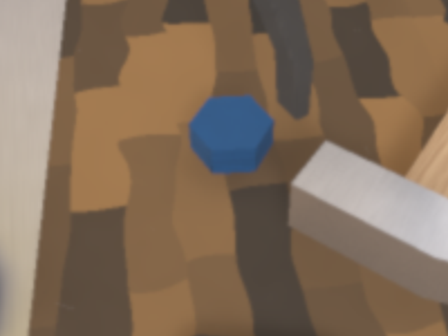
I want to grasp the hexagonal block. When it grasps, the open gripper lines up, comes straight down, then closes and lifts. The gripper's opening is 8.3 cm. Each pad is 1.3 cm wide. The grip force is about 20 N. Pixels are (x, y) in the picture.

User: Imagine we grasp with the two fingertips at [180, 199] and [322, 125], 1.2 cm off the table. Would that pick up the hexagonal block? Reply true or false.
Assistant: false
